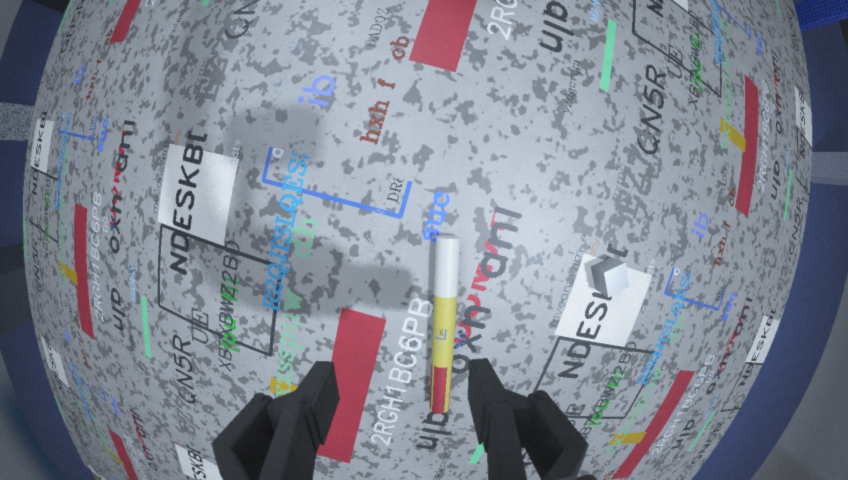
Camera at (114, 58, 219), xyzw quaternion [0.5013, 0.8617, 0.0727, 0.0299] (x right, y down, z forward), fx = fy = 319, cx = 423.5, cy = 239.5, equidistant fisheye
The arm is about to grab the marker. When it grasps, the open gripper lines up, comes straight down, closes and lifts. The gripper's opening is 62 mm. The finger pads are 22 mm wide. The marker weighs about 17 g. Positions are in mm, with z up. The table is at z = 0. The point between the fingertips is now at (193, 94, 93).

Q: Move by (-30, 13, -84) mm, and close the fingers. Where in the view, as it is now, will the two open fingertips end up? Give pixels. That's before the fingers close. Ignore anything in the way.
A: (399, 289) and (487, 286)

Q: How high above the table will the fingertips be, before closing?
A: 8 mm

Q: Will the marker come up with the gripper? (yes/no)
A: yes
